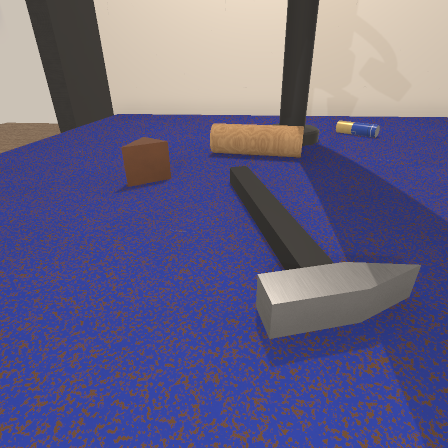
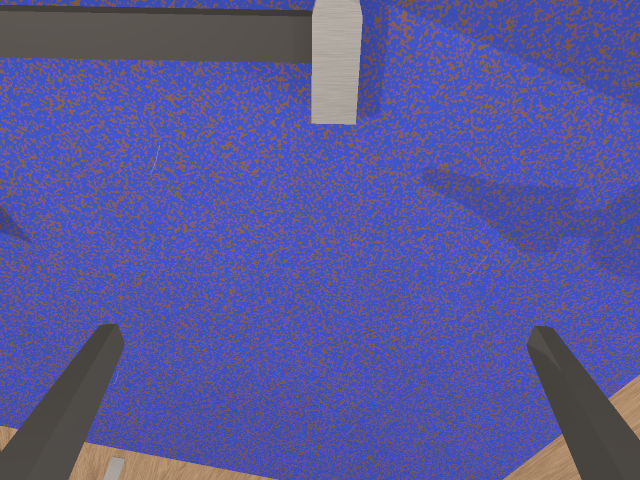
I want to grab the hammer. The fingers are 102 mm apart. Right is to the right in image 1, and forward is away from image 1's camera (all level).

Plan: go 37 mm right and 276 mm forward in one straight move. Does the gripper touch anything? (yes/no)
no
